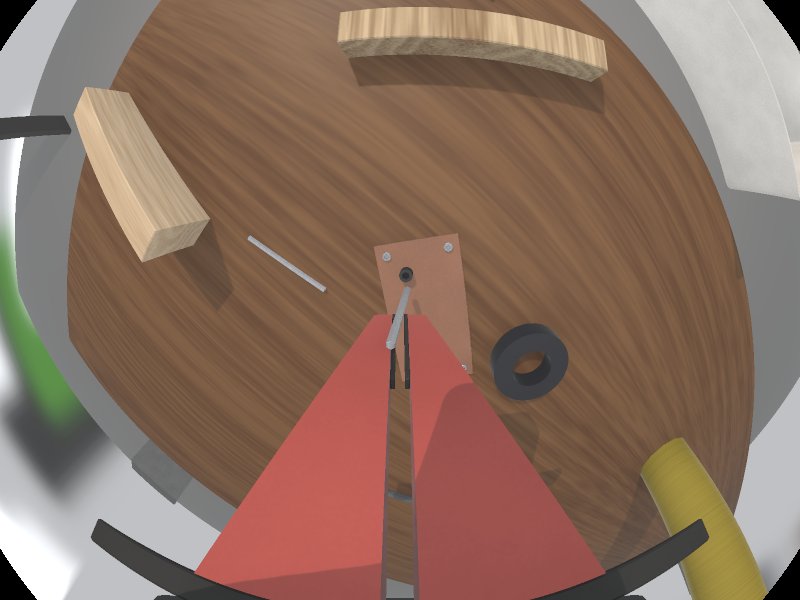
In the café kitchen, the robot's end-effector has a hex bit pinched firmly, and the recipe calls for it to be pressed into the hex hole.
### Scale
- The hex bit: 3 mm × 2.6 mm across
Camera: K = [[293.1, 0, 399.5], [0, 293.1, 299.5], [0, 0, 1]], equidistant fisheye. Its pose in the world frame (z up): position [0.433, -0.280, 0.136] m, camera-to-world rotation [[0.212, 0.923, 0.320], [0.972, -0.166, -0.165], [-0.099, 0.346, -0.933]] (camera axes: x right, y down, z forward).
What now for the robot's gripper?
Roll the hex bit 11° counterclockwise, as seen from its rear end. Move the hex bit 2.3 mm left and 4.7 mm toward the camera. Then slide it straight in.
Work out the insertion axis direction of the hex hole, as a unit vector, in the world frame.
[0.00, 0.00, -1.00]
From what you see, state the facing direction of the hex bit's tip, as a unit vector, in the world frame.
[0.00, 0.02, -1.00]
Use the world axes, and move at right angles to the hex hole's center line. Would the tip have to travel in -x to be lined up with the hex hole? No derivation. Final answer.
Yes
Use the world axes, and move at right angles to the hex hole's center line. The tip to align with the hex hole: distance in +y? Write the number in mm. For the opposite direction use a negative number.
0.0
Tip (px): (407, 289)
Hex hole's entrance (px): (405, 275)
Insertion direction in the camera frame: [0.10, -0.35, 0.93]
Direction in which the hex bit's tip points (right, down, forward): [0.12, -0.35, 0.93]
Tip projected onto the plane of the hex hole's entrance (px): (408, 286)
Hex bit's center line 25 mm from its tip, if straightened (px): (402, 310)
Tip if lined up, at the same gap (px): (405, 278)
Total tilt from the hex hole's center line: 1°
